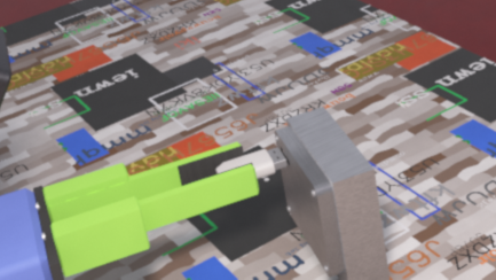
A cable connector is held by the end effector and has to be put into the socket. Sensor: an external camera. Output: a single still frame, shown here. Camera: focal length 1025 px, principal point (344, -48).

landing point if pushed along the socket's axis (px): (284, 155)
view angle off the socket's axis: 79°

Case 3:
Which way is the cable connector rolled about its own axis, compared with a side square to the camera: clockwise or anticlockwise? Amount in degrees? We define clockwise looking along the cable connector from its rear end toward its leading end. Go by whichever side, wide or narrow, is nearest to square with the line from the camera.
clockwise, 33°
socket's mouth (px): (285, 156)

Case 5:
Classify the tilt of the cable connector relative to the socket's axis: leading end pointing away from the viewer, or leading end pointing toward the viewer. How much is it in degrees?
toward, 1°
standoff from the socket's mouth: 1.5 mm
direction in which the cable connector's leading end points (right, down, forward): [0.92, -0.25, 0.29]
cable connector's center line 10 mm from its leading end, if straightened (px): (268, 161)
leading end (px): (282, 156)
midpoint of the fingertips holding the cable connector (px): (249, 166)
